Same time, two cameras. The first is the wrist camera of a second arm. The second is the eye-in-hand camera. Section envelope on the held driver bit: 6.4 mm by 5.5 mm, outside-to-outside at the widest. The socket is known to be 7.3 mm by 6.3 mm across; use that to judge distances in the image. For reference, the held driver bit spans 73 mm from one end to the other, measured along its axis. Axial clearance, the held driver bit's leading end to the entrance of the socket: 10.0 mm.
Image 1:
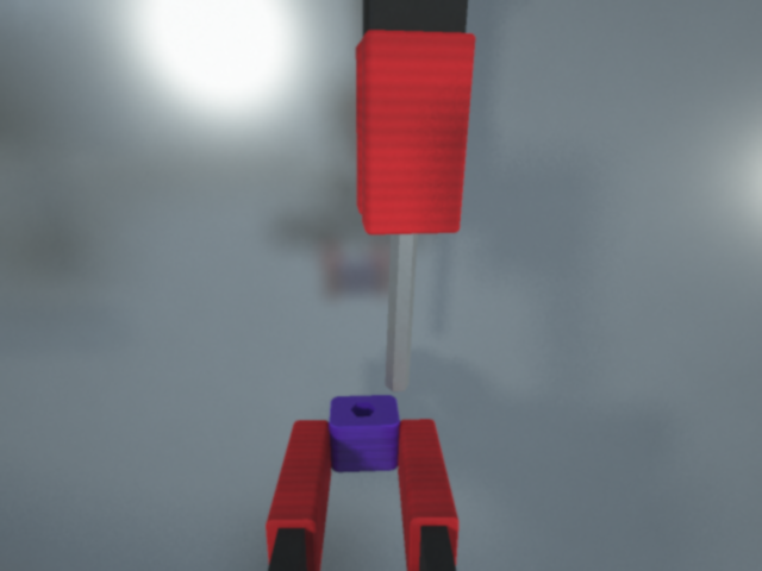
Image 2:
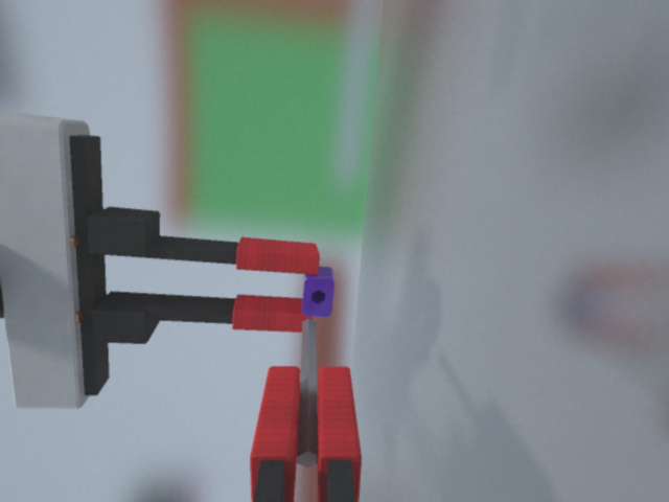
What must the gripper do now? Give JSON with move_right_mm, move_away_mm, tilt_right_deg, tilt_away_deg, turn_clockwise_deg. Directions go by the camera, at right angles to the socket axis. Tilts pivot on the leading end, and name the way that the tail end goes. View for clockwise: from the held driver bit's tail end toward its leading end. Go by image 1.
{"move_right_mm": -9.2, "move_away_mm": 2.9, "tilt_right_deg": -1, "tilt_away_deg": -1, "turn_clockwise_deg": 4}
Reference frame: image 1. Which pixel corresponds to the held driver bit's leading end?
(396, 386)
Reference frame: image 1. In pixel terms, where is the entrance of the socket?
(363, 409)
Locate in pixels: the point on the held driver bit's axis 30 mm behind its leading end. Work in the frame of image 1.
(402, 282)
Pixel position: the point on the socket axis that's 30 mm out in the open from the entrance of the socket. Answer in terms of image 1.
(362, 314)
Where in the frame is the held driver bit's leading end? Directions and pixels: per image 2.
(309, 324)
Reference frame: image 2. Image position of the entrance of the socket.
(318, 297)
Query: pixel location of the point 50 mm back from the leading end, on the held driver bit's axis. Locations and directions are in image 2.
(308, 401)
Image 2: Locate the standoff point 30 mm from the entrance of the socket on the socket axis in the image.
(318, 328)
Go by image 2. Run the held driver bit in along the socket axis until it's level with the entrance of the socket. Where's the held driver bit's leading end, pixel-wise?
(309, 314)
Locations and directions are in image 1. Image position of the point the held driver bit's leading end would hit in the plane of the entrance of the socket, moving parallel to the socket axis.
(395, 416)
